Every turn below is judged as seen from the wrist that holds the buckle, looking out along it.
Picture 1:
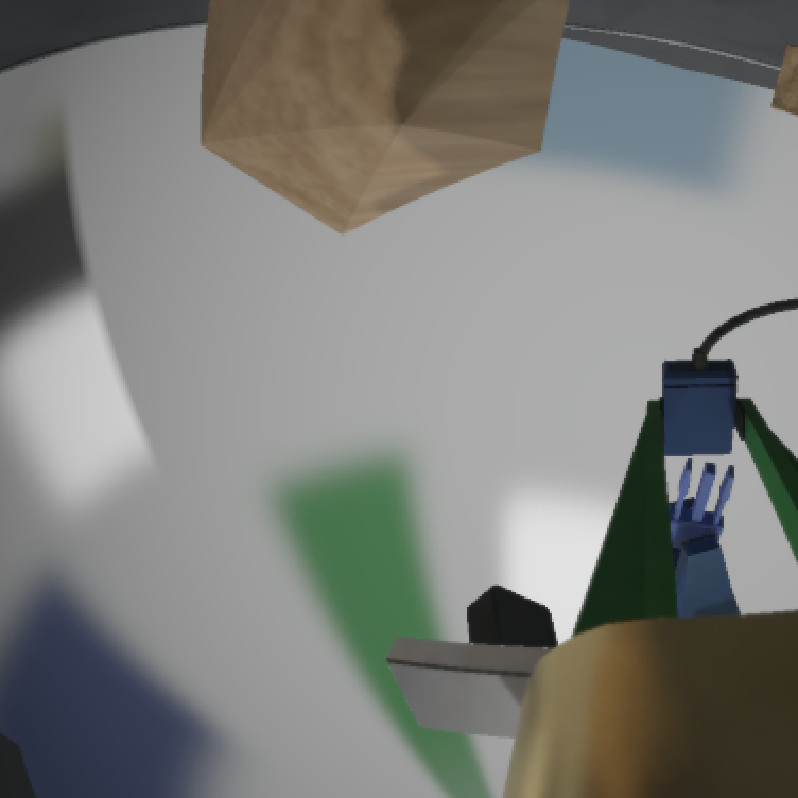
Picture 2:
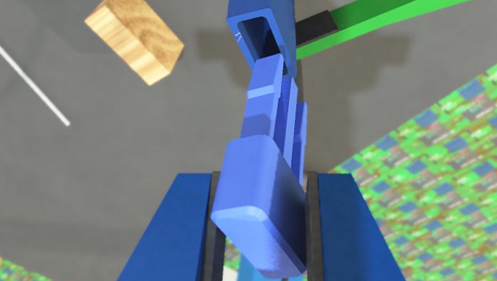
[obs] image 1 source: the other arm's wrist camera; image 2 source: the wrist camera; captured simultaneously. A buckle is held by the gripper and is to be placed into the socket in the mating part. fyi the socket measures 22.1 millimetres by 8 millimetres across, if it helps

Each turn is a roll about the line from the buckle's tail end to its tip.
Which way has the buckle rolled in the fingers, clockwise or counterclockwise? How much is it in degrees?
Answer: 22.7 deg counterclockwise
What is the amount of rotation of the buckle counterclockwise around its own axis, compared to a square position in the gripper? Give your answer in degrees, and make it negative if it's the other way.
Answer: 22.7
